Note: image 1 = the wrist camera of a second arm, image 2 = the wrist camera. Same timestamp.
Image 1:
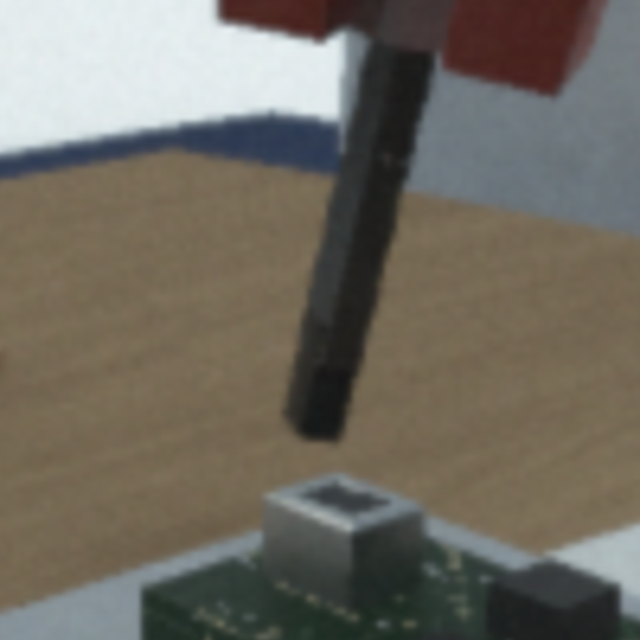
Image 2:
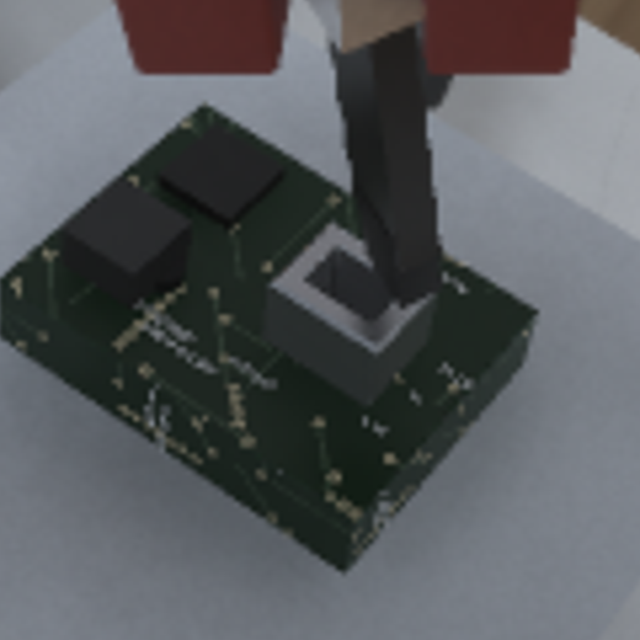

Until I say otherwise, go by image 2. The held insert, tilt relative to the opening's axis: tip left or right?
Right

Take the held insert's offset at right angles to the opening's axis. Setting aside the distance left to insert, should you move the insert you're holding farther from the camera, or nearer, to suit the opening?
Farther

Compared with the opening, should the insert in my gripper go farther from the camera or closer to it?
It should go farther from the camera.

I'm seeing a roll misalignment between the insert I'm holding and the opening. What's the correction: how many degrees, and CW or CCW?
28° CCW

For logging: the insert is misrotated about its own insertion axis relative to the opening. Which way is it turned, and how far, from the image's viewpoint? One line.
clockwise 28 degrees

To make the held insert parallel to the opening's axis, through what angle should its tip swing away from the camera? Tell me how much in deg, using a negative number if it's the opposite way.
-5

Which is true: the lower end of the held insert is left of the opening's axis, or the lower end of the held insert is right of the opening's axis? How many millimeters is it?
3.7 mm right
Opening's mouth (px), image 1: (344, 497)
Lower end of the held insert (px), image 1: (310, 430)
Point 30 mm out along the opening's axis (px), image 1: (351, 134)
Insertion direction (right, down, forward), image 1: [-0.04, 0.88, 0.47]
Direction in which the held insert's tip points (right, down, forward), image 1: [-0.24, 0.87, 0.43]
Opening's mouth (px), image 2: (354, 283)
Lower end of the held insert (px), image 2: (404, 273)
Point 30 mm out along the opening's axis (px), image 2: (398, 17)
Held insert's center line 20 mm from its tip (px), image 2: (381, 110)
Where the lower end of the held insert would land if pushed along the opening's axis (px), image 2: (397, 310)
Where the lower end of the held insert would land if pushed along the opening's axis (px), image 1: (310, 484)

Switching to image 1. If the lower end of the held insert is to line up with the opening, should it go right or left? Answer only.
Right

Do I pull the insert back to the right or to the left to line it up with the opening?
right

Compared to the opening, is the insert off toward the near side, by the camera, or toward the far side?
Toward the far side, 3.1 mm.

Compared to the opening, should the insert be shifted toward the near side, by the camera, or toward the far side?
Toward the near side, 3.1 mm.
